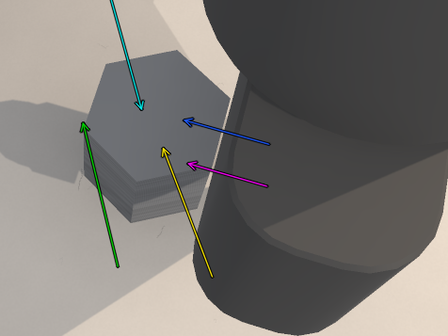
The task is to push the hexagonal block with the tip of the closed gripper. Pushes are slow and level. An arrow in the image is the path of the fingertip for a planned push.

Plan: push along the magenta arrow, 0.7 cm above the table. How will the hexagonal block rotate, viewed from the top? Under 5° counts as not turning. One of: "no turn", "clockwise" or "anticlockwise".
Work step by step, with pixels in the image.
The push goes from [267, 186] to [188, 163].
In the image, it goes mostly left.
The center of mass is at [153, 139]. Projected to the push's height, it's at [150, 153].
The push's line passes through the center of mass.
Pushing left, through the center of mass, slides it with almost no turn.
Answer: no turn
